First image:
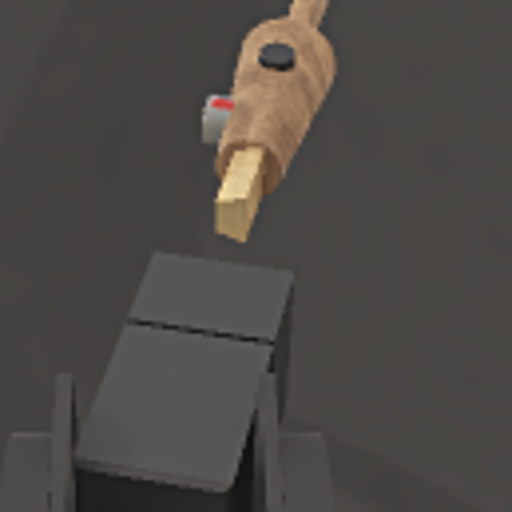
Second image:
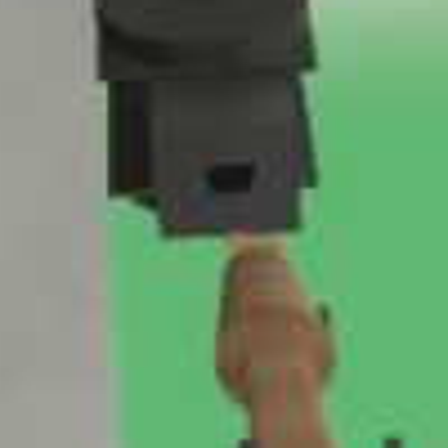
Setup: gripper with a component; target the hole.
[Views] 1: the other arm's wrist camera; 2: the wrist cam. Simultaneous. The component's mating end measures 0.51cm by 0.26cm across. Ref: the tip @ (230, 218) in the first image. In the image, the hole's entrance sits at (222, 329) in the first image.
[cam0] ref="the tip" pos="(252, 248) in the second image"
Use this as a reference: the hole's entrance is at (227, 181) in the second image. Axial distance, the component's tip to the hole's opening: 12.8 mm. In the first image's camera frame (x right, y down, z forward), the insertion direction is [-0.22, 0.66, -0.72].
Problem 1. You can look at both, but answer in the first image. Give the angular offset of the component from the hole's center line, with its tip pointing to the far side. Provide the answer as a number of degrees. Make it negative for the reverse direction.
1

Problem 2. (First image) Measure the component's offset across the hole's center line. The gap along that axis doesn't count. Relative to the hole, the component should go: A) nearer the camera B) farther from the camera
B

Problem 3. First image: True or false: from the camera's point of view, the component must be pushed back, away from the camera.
True
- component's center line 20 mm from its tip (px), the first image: (276, 92)
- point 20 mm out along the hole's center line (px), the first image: (268, 189)
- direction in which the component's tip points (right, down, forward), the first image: [-0.24, 0.67, -0.70]
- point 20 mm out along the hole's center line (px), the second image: (236, 258)
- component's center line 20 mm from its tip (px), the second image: (269, 335)
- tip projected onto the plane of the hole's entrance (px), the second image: (245, 200)
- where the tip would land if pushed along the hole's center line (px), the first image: (198, 310)

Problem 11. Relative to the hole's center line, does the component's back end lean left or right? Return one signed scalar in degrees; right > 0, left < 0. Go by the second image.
1
